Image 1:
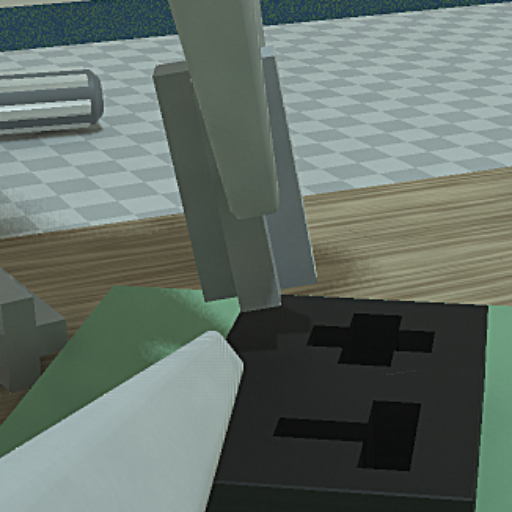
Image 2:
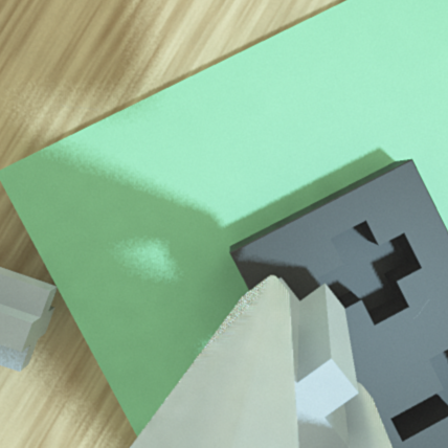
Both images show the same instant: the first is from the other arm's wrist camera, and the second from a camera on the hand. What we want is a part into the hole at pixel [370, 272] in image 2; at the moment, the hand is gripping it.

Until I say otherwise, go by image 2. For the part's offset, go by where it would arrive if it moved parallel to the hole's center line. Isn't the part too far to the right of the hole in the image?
No

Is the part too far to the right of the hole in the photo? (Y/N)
N

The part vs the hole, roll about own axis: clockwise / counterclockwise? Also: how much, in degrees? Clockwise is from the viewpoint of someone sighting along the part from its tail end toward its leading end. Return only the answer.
11° counterclockwise

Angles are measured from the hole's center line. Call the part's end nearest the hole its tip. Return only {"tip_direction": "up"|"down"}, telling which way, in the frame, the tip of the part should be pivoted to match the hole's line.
{"tip_direction": "down"}

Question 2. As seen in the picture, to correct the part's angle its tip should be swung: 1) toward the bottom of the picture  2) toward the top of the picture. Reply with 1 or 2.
1

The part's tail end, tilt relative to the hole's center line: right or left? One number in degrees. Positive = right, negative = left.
-6

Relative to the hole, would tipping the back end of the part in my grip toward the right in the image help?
Yes

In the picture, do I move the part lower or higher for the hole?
Move it higher in the picture.
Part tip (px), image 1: [261, 284]
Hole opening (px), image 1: [371, 338]
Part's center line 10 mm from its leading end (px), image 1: [250, 233]
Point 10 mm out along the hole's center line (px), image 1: [371, 287]
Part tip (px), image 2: [296, 323]
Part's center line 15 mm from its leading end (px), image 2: [295, 350]
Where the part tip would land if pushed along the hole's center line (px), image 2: [293, 315]
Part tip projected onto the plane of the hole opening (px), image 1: [262, 333]
